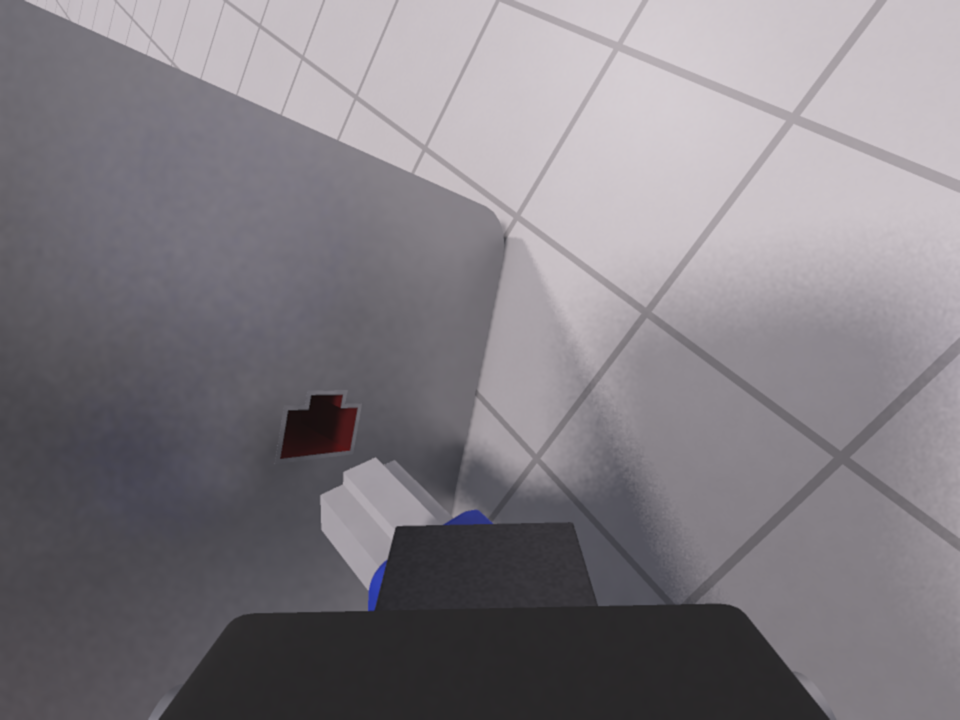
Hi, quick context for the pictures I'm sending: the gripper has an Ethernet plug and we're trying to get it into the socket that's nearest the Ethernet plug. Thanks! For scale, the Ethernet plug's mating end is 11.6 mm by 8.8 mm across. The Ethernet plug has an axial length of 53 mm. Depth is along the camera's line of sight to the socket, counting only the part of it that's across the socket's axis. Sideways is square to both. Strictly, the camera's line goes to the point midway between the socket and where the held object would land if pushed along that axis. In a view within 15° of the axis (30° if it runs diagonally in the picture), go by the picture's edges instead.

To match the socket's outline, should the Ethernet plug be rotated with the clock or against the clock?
with

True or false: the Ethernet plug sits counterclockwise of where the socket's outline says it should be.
True.

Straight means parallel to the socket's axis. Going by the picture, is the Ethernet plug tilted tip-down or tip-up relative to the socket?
tip-up

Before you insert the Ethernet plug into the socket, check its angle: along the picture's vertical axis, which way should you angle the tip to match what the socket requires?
Down

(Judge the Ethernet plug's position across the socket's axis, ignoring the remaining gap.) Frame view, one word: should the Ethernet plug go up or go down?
up
